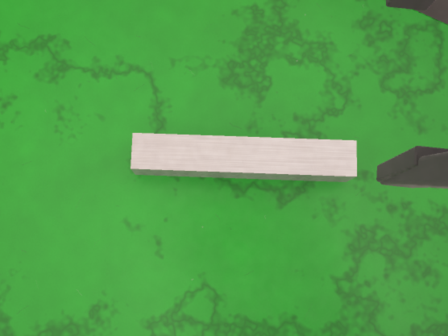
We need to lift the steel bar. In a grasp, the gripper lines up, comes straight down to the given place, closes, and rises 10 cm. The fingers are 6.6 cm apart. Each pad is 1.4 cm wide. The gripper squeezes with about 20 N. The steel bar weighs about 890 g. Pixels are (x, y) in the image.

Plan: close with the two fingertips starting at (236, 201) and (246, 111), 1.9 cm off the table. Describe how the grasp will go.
It's held firmly, and lifts cleanly.
